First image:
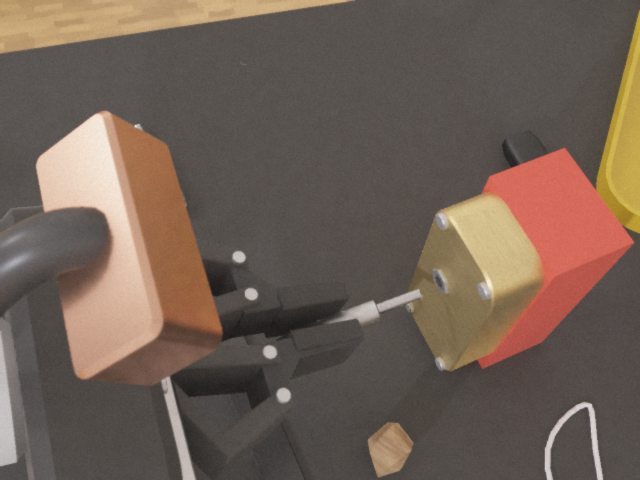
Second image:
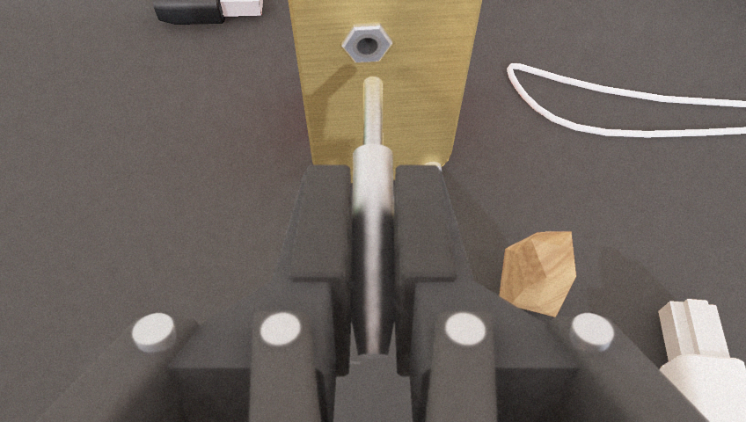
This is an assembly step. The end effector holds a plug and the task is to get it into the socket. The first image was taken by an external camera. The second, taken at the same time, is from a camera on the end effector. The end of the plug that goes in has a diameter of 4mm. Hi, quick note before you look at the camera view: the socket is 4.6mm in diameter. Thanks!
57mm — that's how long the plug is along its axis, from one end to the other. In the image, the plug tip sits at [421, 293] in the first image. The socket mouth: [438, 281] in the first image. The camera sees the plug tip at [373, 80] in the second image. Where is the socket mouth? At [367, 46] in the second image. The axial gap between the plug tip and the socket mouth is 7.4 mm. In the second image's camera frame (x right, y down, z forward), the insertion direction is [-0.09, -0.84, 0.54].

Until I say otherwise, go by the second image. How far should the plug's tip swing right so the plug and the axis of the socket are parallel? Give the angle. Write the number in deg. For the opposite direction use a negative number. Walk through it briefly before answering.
Tip at [373, 80]
50 mm back along its center line: [373, 314]
If it were straight, that would be at [400, 299]
The difference has a component of 29.8 px left
At about 5.96 px/mm, that's 29.8 / 5.96 = 5.0 mm
Its tail end leans asin(5.0 / 50) = 6° that way, so its tip points right
Answer: -6
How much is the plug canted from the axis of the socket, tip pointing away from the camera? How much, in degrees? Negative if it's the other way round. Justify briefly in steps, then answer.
If it were straight, the plug would be seen about 44° from end-on
It's seen about 52° from end-on
Its tail end leans 52 - 44 = 8° away from the camera, so its tip points toward the camera
Answer: -8
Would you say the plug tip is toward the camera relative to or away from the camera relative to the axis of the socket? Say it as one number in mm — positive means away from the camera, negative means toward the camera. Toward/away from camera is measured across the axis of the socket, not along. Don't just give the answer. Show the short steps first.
The second image: tip at [373, 80], socket at [367, 46]
The first image: tip at [421, 293], socket at [438, 281]
Let g be the gap along the axis, d the offset away from the second image's camera, and s the offset to the right in the second image
s ≈ 0.3 mm
In the second image it looks 7.1 mm out along the axis: 0.65 g + 0.76 d = 7.1
In the first image it looks 7.8 mm out along the axis: 0.94 g + 0.32 d - 0.14 s = 7.8
Solving: g = 7.3 mm, d = 3.1 mm
Answer: 3.1
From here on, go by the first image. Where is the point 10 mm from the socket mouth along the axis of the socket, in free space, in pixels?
[415, 291]
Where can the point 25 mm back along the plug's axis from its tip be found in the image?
[358, 316]
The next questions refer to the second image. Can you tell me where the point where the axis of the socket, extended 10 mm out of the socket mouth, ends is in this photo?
[371, 79]
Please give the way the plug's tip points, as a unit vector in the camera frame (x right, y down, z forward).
[0.00, -0.91, 0.41]
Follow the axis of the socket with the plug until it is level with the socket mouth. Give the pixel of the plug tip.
[370, 56]
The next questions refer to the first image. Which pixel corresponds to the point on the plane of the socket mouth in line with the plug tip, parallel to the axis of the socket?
[438, 286]
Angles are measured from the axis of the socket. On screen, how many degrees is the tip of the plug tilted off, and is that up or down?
2°, down
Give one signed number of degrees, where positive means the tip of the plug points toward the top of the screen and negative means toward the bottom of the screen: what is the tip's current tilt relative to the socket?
-2
